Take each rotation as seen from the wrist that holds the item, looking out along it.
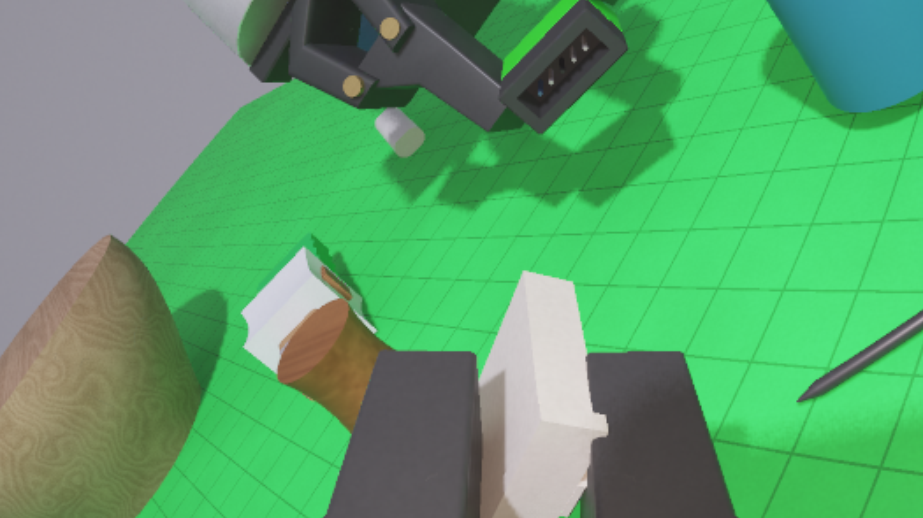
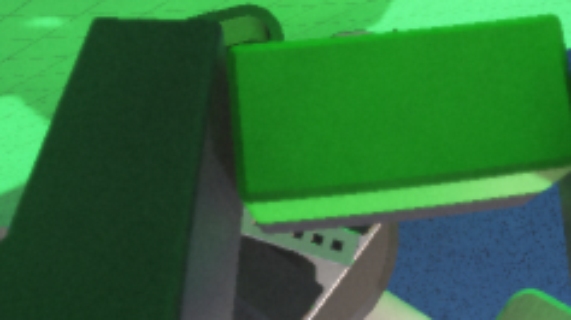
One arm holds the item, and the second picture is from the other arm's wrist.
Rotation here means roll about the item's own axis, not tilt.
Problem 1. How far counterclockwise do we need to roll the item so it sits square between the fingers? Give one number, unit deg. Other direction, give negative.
19
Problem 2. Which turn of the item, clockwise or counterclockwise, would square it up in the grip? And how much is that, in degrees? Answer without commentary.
Counterclockwise, 19°
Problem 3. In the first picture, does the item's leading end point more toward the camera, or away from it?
Away
